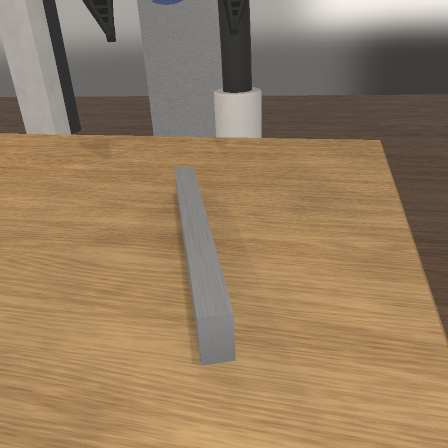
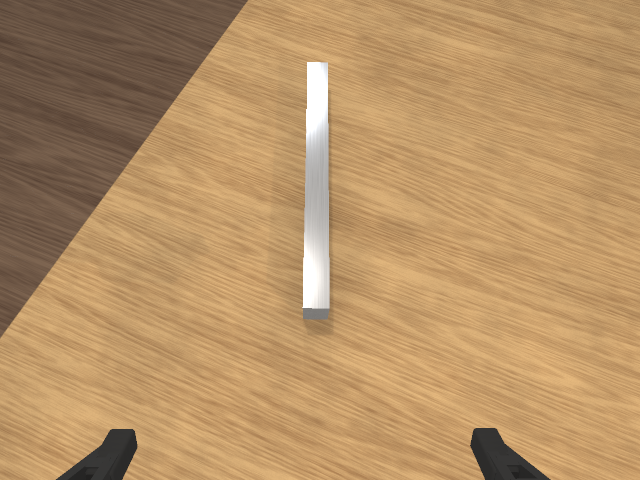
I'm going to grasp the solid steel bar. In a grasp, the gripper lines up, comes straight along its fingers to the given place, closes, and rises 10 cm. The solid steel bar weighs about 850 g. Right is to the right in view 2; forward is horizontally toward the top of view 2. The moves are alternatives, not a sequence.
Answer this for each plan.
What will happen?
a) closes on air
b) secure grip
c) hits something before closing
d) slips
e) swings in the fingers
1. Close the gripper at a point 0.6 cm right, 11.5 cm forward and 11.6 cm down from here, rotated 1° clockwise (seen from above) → e
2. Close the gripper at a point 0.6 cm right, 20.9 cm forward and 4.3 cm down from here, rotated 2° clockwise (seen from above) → a
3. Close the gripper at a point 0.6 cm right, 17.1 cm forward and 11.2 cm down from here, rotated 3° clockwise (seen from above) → b
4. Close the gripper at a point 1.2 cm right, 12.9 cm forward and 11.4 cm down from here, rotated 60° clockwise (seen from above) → d
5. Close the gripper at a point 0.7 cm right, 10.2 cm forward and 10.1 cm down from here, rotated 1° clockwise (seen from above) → a
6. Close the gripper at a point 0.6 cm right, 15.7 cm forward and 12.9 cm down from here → b
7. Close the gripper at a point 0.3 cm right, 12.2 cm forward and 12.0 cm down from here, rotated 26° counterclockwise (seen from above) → e
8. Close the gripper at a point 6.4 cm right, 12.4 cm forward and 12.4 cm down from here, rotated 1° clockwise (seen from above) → c
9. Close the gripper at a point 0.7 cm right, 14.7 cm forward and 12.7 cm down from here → b
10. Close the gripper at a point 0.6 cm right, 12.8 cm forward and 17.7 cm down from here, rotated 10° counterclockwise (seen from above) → c
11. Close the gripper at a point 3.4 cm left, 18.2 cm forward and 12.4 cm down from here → b
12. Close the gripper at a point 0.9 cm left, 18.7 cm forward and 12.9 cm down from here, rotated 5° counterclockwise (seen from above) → b
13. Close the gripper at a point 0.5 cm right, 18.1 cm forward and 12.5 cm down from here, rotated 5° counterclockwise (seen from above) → b
